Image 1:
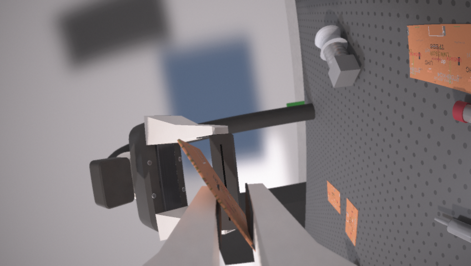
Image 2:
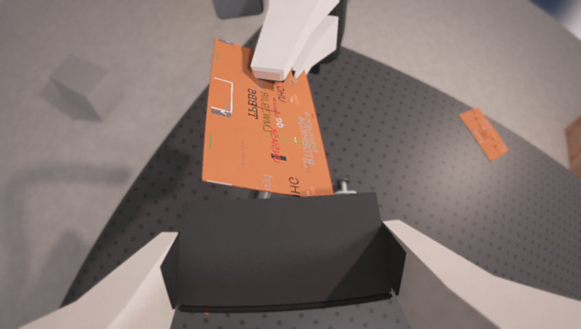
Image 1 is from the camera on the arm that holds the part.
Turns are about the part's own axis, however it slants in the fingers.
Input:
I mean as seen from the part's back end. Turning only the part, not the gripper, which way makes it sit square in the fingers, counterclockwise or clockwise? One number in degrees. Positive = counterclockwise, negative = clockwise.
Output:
-31
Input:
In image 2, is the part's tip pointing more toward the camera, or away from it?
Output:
toward
